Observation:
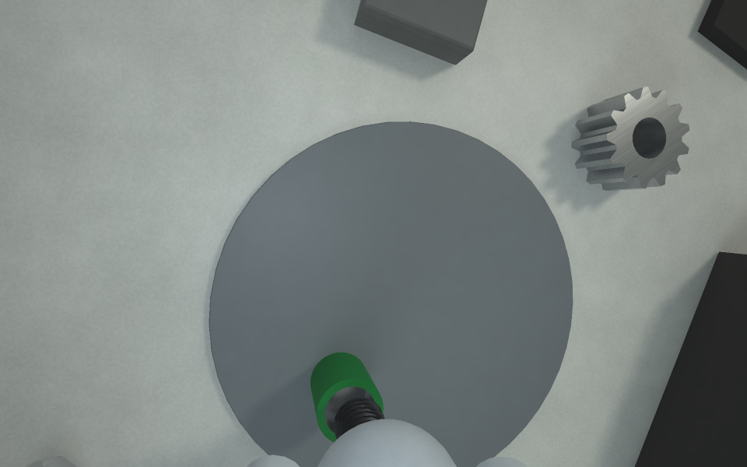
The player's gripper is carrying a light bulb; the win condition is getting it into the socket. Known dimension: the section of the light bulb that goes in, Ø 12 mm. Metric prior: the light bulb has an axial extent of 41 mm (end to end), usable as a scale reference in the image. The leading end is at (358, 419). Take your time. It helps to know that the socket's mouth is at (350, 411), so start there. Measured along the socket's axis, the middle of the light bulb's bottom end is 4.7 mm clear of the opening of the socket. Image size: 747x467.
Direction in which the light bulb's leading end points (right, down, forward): [-0.22, -0.10, 0.97]
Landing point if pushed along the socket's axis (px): (354, 410)
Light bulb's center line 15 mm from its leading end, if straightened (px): (372, 455)
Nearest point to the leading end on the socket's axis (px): (354, 421)

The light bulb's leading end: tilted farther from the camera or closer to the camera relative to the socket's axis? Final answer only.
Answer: Closer

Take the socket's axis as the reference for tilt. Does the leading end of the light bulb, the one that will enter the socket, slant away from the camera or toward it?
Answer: toward

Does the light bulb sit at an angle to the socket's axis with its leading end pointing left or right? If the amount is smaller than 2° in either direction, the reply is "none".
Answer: none
